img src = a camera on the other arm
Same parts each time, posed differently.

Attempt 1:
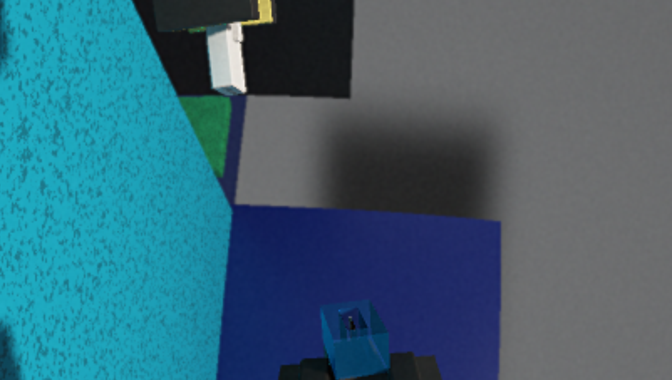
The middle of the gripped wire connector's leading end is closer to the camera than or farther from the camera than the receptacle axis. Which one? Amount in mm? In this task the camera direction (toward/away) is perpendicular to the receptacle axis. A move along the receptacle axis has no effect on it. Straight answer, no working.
1.6 mm closer
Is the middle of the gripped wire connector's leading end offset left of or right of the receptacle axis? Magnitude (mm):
24.6 mm left
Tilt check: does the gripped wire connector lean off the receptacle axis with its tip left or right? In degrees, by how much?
1 deg right
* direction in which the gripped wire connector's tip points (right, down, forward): [0.11, 0.97, 0.23]

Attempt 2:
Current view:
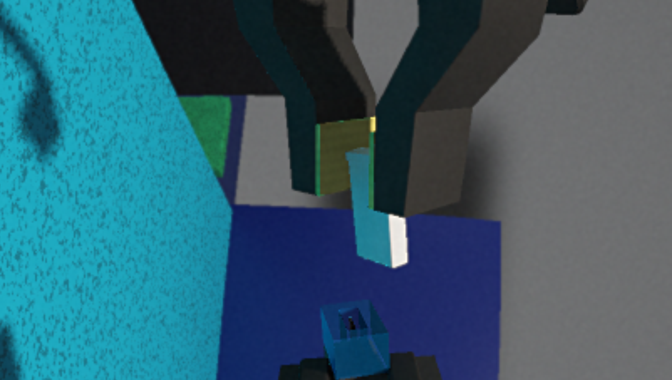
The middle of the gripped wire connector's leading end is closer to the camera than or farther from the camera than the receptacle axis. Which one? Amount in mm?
7.8 mm closer
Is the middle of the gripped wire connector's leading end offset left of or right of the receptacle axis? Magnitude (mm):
8.1 mm right
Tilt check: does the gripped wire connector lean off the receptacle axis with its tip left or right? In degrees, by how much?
2 deg right
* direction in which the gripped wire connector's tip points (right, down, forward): [0.12, 0.88, 0.46]

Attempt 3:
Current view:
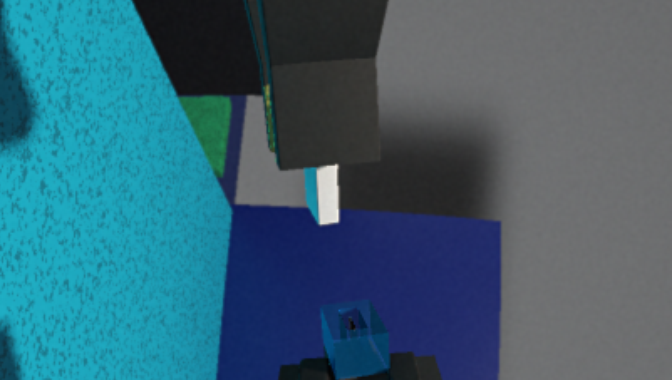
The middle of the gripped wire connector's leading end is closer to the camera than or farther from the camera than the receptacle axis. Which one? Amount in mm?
0.1 mm farther
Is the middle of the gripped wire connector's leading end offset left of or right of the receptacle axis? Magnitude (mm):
5.8 mm left
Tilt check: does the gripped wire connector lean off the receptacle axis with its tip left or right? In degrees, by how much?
2 deg left
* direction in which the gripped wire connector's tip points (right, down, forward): [0.06, 0.79, 0.61]

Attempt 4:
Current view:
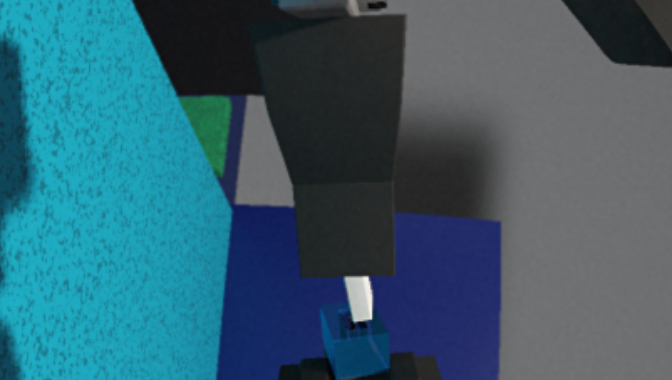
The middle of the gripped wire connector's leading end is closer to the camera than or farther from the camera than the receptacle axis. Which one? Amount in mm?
3.0 mm closer
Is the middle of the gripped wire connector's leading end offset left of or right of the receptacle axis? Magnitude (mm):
2.8 mm right
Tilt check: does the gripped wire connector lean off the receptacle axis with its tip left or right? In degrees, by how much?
7 deg right
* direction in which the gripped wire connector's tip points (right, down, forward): [0.22, 0.88, 0.42]

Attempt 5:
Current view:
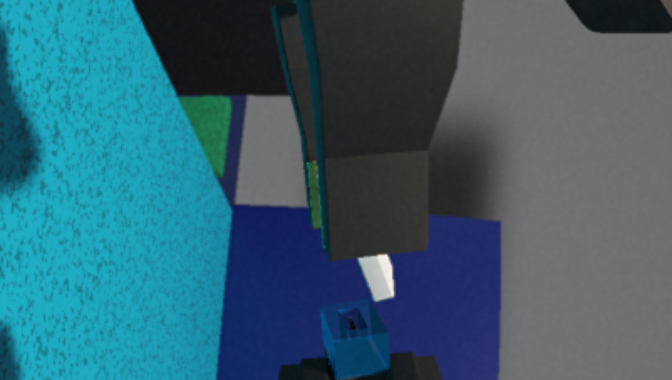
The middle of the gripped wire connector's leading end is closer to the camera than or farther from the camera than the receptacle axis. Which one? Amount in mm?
4.7 mm closer
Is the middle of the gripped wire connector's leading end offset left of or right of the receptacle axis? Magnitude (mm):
8.3 mm right
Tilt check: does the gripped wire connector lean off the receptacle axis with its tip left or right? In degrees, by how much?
16 deg right
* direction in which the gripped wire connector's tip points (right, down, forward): [0.37, 0.72, 0.59]

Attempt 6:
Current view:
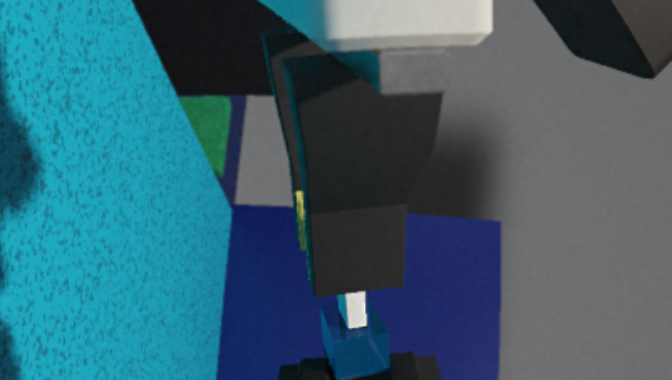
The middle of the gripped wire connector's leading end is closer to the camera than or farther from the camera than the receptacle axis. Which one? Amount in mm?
0.0 mm
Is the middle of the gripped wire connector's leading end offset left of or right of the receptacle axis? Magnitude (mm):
0.0 mm
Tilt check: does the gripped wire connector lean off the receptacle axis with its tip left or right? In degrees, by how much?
1 deg right
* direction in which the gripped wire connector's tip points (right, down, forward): [0.11, 0.88, 0.45]

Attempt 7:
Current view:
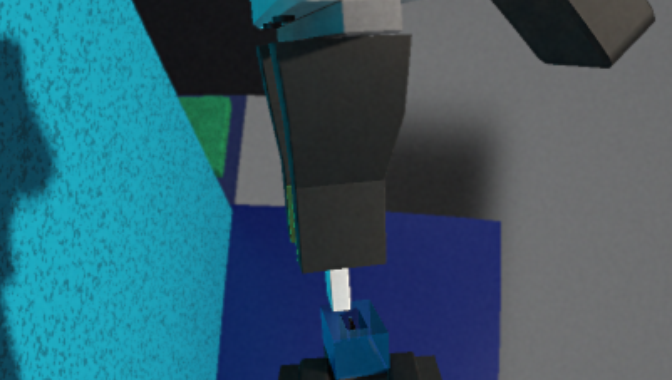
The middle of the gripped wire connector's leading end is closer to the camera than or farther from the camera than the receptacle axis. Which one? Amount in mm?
10.6 mm farther
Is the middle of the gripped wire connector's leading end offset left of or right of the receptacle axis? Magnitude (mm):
3.5 mm left
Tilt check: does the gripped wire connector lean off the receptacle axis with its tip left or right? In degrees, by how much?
1 deg right
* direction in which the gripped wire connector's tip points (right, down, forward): [0.10, 0.90, 0.43]

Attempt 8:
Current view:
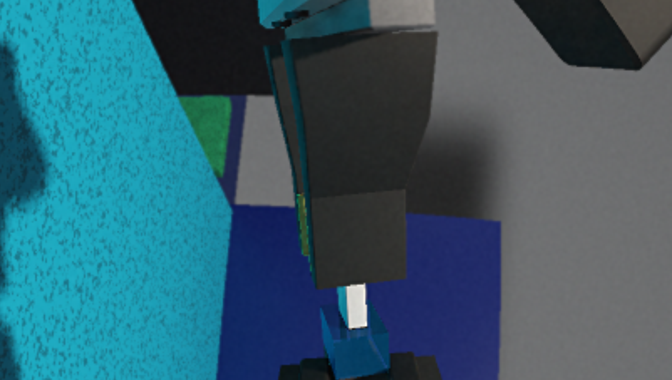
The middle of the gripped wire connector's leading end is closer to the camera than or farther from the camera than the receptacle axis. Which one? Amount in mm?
0.0 mm
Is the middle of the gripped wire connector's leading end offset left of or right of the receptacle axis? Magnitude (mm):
0.0 mm
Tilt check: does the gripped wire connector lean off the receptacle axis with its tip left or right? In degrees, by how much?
0 deg
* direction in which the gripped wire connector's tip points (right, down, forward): [0.09, 0.89, 0.44]
